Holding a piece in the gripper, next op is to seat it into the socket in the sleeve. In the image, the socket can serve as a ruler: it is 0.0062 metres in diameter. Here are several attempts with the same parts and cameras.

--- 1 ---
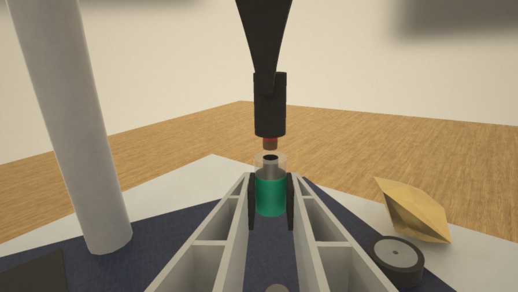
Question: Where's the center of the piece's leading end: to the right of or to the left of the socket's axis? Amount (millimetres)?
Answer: 0.1 mm left
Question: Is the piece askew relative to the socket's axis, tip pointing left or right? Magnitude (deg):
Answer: 0°
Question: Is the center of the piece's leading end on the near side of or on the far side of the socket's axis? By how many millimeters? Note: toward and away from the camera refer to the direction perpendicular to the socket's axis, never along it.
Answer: 1.5 mm to the near side
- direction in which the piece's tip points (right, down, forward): [0.02, 0.94, 0.35]
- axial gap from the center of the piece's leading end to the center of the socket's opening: 4.6 mm

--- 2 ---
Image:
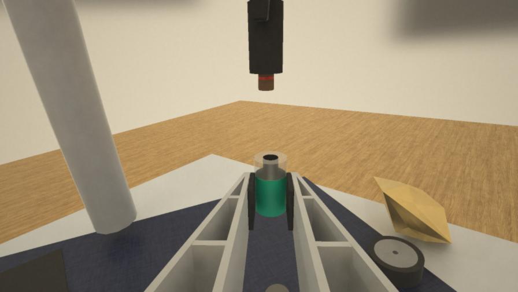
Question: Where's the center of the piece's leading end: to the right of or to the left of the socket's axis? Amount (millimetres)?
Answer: 1.5 mm left
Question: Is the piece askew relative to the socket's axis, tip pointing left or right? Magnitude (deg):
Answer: 0°
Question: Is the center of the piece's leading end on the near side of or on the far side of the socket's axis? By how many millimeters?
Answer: 0.3 mm to the near side
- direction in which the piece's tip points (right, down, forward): [0.02, 0.93, 0.36]
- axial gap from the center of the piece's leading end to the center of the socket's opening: 26.7 mm

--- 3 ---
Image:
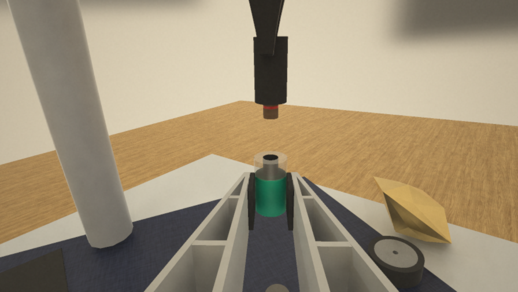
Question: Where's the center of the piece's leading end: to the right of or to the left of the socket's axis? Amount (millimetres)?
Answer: 0.1 mm right
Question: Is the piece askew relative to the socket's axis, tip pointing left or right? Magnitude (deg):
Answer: 0°
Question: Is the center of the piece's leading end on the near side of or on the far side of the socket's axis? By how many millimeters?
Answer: 0.0 mm
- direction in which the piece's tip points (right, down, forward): [0.01, 0.93, 0.36]
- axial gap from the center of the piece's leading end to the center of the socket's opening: 16.3 mm

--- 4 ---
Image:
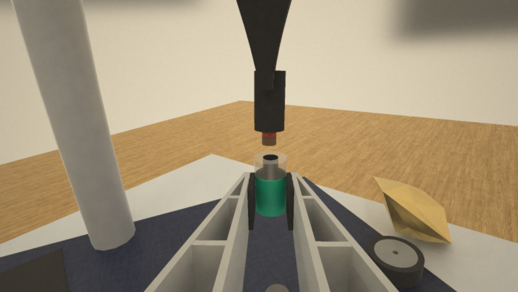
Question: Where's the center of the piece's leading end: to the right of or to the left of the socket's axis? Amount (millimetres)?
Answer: 0.6 mm left
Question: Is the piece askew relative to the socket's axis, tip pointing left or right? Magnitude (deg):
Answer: 1° left
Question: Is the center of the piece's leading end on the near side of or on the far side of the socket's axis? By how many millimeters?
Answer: 1.5 mm to the far side
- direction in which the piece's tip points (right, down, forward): [0.00, 0.97, 0.25]
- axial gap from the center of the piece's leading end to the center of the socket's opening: 4.9 mm

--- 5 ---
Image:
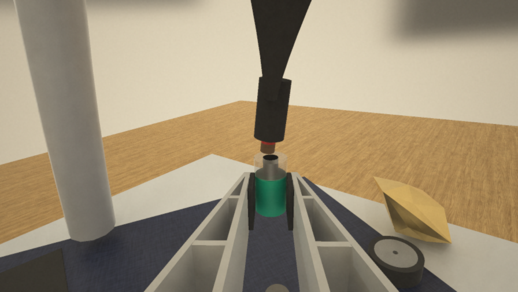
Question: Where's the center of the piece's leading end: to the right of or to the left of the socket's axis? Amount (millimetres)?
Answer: 1.3 mm left
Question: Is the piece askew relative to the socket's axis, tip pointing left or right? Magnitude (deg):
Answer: 6° left
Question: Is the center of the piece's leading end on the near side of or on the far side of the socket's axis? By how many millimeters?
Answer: 0.1 mm to the far side
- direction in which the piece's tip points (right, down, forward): [-0.09, 0.93, 0.36]
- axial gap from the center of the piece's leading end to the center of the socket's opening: 2.5 mm

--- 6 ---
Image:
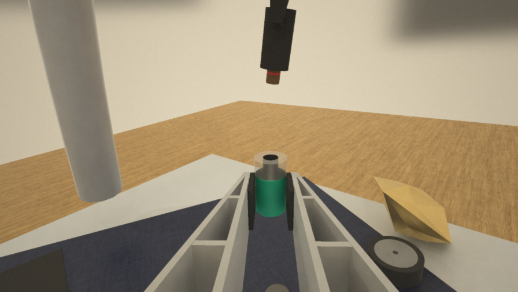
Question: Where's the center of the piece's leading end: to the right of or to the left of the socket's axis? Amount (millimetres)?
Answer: 0.8 mm right
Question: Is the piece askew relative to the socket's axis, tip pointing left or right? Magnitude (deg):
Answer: 7° left
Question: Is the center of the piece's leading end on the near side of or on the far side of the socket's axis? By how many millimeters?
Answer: 17.4 mm to the far side
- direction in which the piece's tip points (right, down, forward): [-0.10, 0.90, 0.41]
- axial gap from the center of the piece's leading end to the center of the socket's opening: 26.7 mm
